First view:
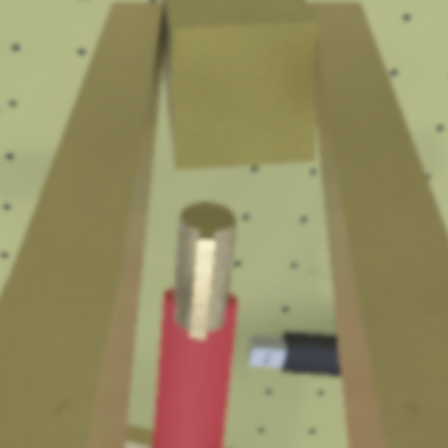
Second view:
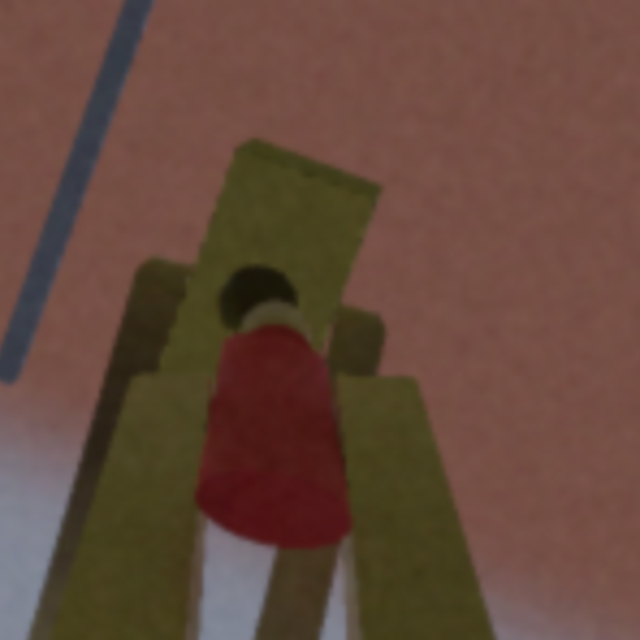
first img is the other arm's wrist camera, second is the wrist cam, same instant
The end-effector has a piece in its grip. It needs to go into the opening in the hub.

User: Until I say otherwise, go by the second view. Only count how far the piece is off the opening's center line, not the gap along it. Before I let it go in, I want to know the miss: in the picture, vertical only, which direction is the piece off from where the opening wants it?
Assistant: Down
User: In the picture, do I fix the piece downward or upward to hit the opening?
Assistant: Fix it upward in the picture.
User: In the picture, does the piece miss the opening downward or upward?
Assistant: It misses downward in the picture.
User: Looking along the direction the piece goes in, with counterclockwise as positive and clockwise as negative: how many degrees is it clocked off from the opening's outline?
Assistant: 7°
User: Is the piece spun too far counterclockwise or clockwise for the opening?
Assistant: Counterclockwise
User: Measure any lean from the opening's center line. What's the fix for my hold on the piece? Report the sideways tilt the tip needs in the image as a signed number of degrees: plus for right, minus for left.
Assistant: 6°
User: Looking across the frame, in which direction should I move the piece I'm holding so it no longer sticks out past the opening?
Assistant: To the left.
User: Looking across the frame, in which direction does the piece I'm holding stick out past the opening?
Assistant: To the right.
